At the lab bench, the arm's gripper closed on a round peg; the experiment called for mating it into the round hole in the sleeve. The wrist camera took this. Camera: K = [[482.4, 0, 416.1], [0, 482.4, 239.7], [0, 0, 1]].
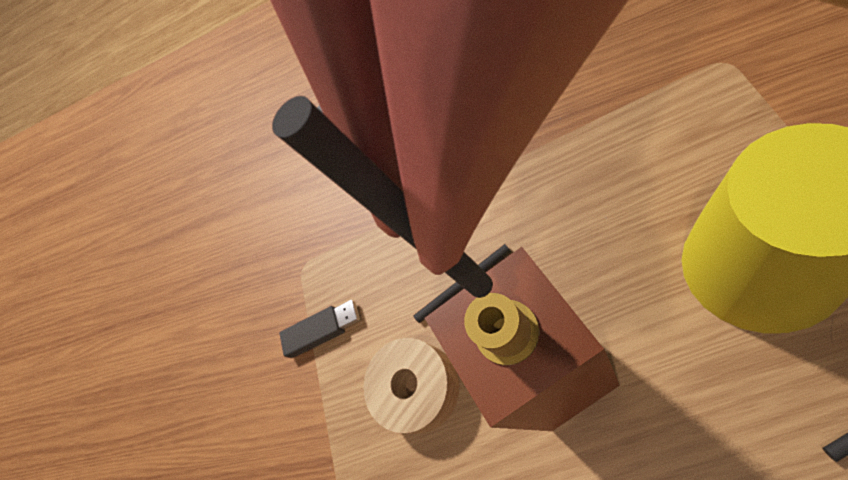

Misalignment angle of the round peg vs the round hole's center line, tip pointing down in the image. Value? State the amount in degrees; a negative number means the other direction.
3
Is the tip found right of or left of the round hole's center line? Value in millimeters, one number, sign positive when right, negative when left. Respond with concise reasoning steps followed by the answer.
Tip at (480, 285), round hole at (491, 319)
Gap along the axis ≈ 19.3 mm
Pushed straight in, it lands at (502, 306)
Its miss has a component of 12.4 px right
Scale that way ≈ 3.92 px/mm
Offset = 12.4 / 3.92 = 3.2 mm
Final answer: 3.2
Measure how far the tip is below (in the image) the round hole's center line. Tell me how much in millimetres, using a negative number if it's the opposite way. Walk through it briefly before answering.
Tip at (480, 285), round hole at (491, 319)
Gap along the axis ≈ 19.3 mm
Pushed straight in, it lands at (502, 306)
Its miss has a component of 12.7 px up in the image
Scale that way ≈ 3.93 px/mm
Offset = 12.7 / 3.93 = 3.2 mm
Final answer: -3.2
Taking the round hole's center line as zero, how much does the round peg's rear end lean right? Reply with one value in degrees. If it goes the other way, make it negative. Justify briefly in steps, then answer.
Tip at (480, 285)
50 mm back along its center line: (350, 169)
If it were straight, that would be at (370, 181)
The difference has a component of 21.5 px left
At about 6.84 px/mm, that's 21.5 / 6.84 = 3.1 mm
Its rear end leans asin(3.1 / 50) = 4° that way, so its tip points right
Final answer: -4
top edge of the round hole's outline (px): (490, 306)
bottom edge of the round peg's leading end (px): (481, 297)
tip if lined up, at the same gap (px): (467, 301)
